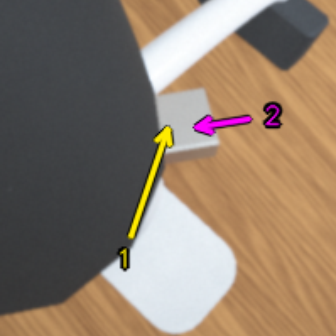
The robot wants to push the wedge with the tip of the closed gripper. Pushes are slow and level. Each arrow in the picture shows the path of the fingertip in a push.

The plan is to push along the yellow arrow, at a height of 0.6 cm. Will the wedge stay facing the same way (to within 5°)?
No.
